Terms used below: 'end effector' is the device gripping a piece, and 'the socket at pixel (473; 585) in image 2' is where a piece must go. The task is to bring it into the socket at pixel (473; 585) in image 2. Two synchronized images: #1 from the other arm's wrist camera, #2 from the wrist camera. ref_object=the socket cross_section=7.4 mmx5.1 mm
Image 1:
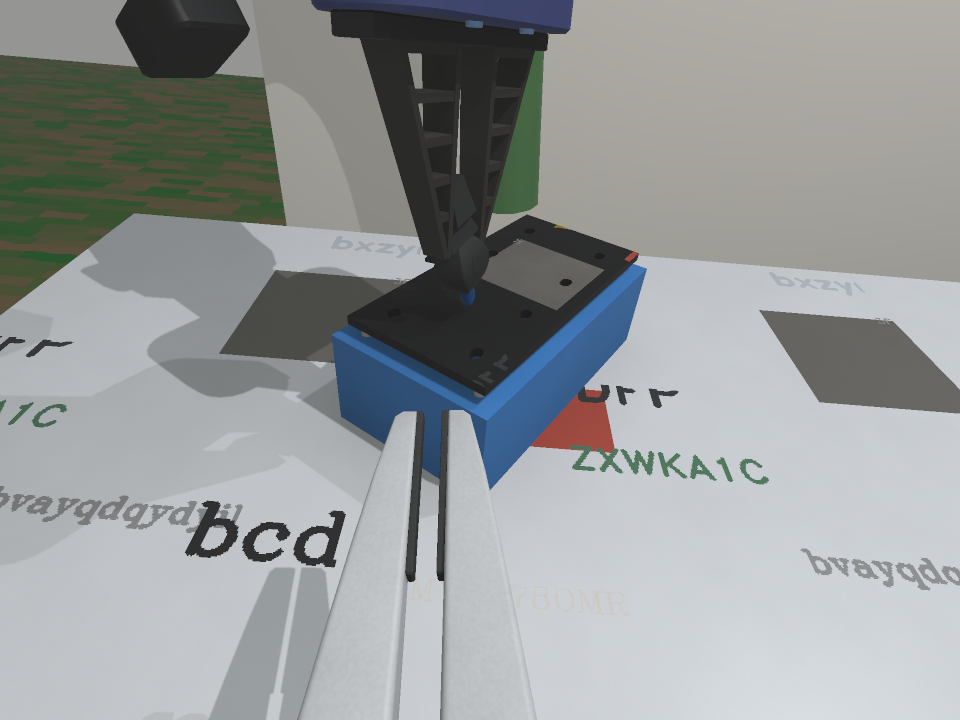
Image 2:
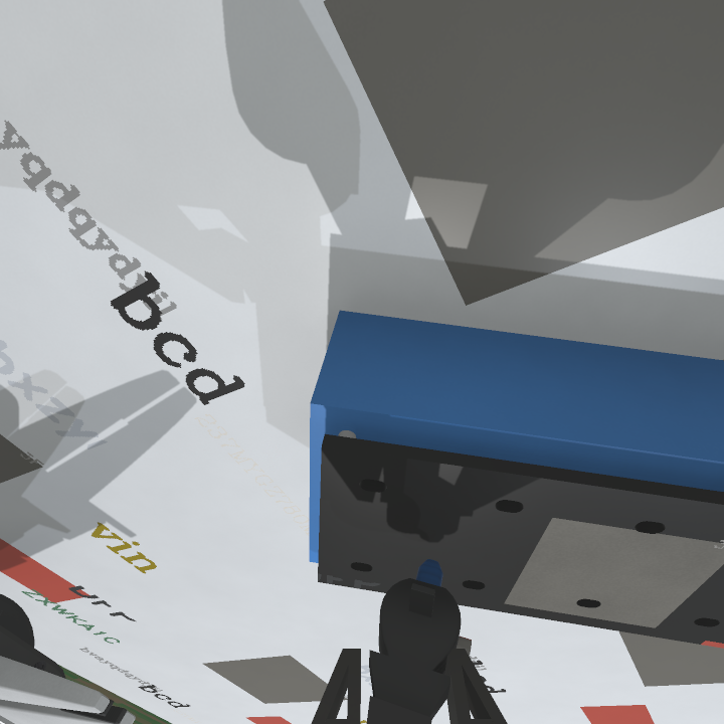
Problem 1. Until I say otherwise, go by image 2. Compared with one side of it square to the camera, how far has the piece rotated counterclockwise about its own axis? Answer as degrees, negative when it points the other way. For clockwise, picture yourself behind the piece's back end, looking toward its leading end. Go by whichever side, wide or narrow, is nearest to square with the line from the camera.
3
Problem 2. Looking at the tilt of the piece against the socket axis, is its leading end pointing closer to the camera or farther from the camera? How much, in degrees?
farther, 8°
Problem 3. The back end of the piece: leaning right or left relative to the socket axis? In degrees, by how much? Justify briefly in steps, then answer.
Leading end at (432, 562)
30 mm back along its center line: (410, 669)
If it were straight, that would be at (432, 681)
The difference has a component of 21.0 px left
At about 4.24 px/mm, that's 21.0 / 4.24 = 5.0 mm
Its back end leans asin(5.0 / 30) = 10° that way, so its leading end points right
Answer: left, 10°
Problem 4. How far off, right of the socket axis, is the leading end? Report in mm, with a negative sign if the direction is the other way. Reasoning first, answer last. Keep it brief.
Leading end at (432, 562), socket at (473, 585)
Gap along the axis ≈ 5.4 mm
Pushed straight in, it lands at (432, 545)
Its miss has a component of 39.6 px left
Scale that way ≈ 3.28 px/mm
Offset = 39.6 / 3.28 = 12.1 mm
Answer: -12.1
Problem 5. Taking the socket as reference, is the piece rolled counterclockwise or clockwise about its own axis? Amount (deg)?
counterclockwise, 6°
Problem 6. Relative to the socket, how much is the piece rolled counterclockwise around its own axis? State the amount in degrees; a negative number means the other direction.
6
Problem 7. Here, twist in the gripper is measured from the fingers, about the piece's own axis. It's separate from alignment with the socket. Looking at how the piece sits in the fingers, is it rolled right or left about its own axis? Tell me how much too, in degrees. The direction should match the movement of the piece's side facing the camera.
0°
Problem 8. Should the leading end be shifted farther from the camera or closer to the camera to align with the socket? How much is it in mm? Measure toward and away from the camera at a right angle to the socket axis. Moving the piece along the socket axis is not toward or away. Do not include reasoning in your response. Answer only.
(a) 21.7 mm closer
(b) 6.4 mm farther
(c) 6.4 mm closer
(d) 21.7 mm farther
d
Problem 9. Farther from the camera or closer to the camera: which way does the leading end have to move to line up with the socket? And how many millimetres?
farther, 21.7 mm
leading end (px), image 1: (469, 303)
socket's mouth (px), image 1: (525, 314)
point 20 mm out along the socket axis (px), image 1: (531, 273)
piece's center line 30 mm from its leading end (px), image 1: (458, 241)
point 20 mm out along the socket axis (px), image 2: (478, 653)
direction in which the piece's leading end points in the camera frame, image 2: [0.30, -0.48, 0.82]
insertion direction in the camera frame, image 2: [0.13, -0.60, 0.79]
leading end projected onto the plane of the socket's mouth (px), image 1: (468, 314)
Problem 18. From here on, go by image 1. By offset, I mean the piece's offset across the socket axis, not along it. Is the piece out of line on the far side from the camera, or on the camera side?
On the camera side, 4.5 mm.
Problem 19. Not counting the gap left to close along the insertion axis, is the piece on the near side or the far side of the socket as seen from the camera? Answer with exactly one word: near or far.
near
